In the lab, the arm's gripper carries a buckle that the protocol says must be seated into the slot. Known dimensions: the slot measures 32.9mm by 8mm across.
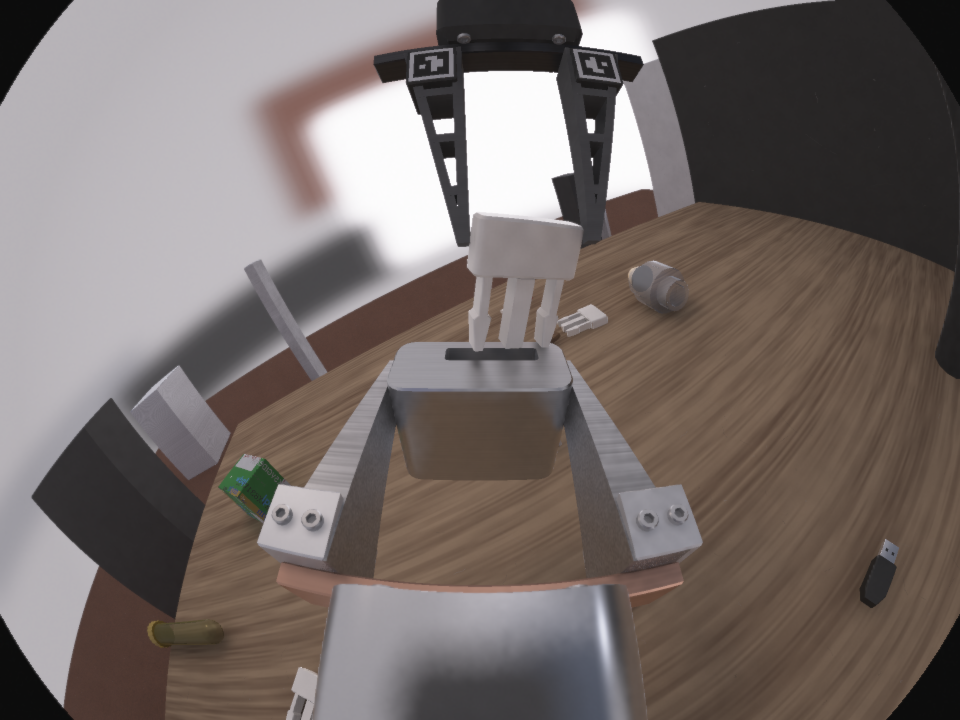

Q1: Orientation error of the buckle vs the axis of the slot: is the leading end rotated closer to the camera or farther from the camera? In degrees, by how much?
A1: 2.5° closer
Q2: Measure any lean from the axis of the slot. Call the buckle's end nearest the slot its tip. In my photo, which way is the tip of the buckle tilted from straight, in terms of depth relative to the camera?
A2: Toward the camera
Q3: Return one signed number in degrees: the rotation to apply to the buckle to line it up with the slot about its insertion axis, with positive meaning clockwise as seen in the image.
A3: 16.7
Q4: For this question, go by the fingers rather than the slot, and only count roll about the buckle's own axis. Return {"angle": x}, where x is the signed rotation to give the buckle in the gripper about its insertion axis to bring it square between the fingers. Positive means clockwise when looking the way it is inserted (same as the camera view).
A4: {"angle": 17.0}
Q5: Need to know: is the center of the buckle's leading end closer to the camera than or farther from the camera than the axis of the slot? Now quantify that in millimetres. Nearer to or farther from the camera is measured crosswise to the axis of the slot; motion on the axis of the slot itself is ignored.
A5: 4.1 mm farther
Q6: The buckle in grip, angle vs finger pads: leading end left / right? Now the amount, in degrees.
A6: 9.5° left
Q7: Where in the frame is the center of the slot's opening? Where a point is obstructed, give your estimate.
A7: (491, 353)
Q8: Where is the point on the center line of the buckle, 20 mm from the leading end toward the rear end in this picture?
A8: (519, 292)
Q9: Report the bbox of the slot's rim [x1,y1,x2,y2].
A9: [444, 347, 539, 360]
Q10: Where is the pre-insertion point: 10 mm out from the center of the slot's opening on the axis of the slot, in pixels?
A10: (492, 329)
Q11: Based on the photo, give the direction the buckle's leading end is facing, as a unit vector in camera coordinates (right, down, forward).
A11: [-0.11, 0.84, 0.53]
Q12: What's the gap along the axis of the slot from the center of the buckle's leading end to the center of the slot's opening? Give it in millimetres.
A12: 1.9 mm
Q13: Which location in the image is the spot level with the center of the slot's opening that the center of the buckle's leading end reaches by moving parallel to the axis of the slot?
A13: (509, 348)
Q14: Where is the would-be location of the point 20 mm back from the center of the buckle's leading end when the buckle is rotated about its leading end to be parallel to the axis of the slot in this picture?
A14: (512, 292)
